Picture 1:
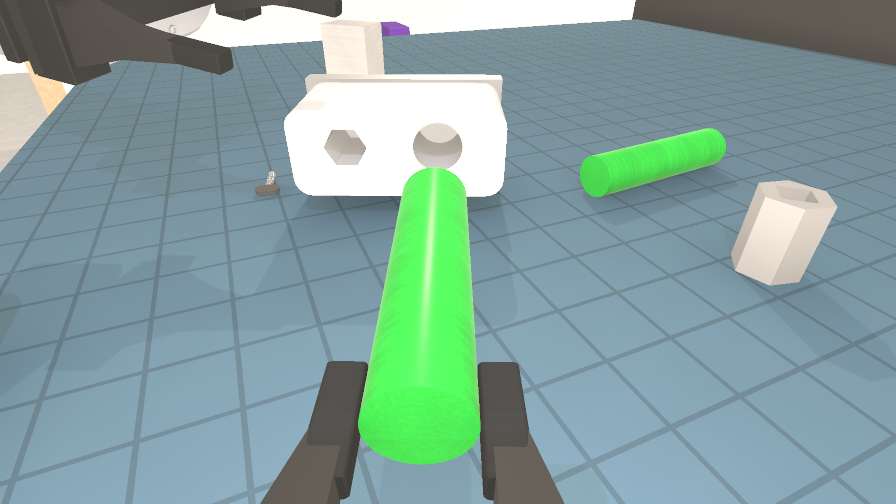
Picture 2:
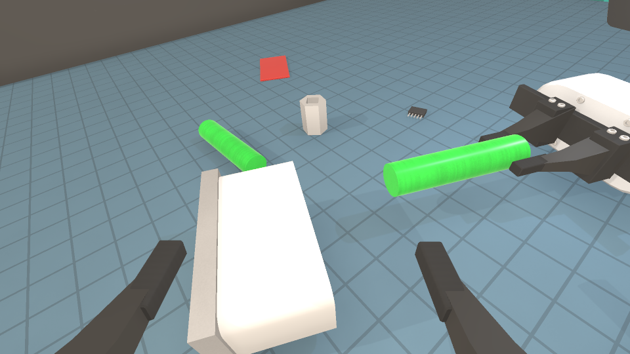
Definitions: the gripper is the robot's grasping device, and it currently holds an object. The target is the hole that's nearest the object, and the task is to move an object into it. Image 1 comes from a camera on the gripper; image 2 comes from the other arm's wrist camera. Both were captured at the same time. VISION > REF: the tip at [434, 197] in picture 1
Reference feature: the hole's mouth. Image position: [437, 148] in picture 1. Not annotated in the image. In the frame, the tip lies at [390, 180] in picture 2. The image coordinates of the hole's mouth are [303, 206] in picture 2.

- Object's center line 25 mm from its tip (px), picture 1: [432, 232]
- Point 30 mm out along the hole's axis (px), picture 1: [435, 173]
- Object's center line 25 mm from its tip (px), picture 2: [424, 172]
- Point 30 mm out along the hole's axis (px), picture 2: [346, 195]
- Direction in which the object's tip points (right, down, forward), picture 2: [-0.97, 0.22, -0.13]
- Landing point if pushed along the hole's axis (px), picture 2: [302, 201]
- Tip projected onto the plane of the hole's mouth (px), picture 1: [438, 138]

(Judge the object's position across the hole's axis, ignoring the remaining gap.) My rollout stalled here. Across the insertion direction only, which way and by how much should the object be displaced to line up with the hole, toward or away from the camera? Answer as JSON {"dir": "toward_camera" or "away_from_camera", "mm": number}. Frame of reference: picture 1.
{"dir": "away_from_camera", "mm": 5}

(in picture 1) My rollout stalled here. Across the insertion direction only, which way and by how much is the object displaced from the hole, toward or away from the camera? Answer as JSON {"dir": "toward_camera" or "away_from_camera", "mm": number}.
{"dir": "toward_camera", "mm": 5}
